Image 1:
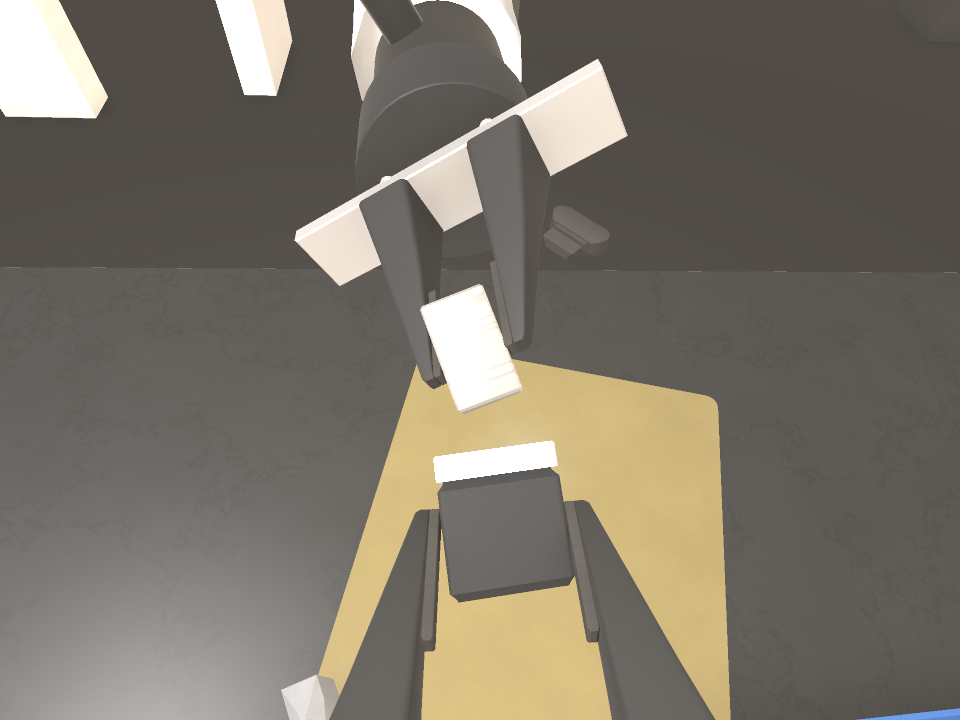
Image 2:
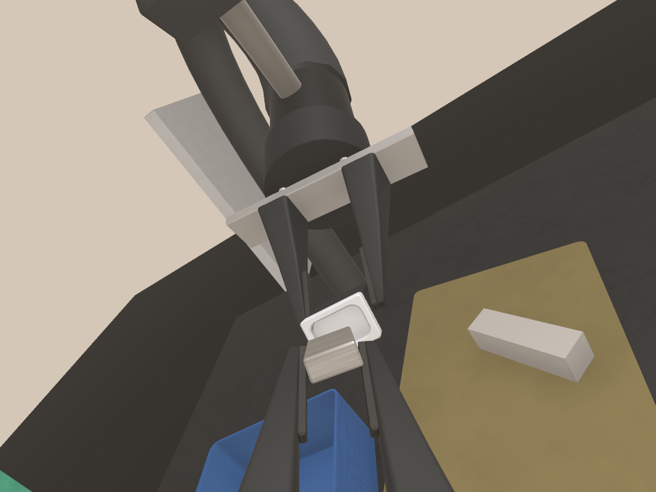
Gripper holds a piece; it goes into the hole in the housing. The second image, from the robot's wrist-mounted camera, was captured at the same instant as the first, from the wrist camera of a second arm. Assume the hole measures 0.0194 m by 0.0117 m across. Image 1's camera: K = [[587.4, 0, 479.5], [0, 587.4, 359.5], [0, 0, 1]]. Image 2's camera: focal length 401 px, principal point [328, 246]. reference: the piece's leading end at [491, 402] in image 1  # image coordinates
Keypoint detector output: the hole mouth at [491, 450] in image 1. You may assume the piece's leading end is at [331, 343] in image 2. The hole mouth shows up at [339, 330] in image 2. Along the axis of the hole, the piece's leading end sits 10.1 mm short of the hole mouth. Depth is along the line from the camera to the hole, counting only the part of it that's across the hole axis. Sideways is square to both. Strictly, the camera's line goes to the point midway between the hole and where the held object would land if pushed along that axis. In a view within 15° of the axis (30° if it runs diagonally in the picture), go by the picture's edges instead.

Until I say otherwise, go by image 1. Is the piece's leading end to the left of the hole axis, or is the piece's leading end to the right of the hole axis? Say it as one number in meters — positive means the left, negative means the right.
-0.0015
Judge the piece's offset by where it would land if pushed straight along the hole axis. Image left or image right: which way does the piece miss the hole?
Image right
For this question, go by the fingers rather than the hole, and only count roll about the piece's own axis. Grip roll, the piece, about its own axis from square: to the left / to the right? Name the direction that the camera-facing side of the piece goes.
right
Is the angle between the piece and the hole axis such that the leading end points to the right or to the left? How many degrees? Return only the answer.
right, 13°
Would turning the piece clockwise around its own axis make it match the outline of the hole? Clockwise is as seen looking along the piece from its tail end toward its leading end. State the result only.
no
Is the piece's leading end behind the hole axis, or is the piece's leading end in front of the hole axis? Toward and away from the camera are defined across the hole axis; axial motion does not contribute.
behind
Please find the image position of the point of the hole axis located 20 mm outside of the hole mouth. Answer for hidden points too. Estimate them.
[478, 357]
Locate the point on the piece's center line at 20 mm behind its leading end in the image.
[459, 317]
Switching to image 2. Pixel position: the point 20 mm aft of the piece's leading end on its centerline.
[333, 358]
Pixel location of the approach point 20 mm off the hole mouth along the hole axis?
[328, 348]
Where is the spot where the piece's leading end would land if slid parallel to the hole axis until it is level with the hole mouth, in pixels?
[337, 334]
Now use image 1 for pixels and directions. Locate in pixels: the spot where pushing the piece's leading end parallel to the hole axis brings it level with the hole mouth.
[498, 449]
